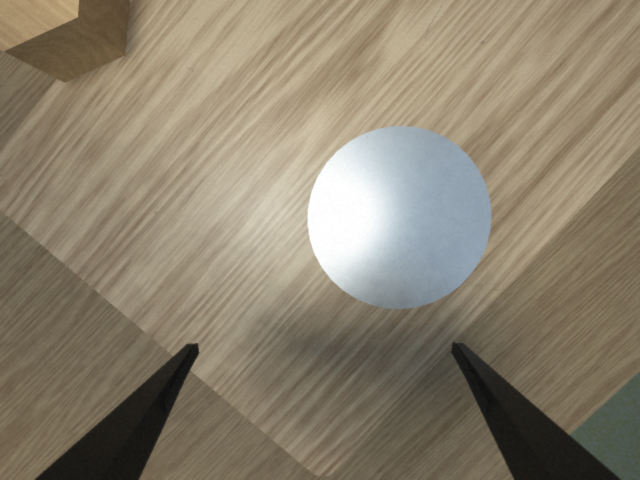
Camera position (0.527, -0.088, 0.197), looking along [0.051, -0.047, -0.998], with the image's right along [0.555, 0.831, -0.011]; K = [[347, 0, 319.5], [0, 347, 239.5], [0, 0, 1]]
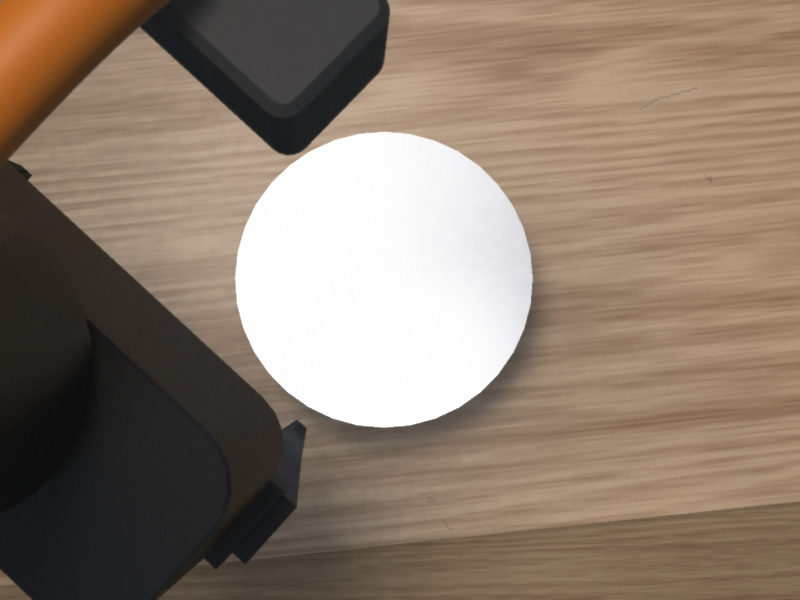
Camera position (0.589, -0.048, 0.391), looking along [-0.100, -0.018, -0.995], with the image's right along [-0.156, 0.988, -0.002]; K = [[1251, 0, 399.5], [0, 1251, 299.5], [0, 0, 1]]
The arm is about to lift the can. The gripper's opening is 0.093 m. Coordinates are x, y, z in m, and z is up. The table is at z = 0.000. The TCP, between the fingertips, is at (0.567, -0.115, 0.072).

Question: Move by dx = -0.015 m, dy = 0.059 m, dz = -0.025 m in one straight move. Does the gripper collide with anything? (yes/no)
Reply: no
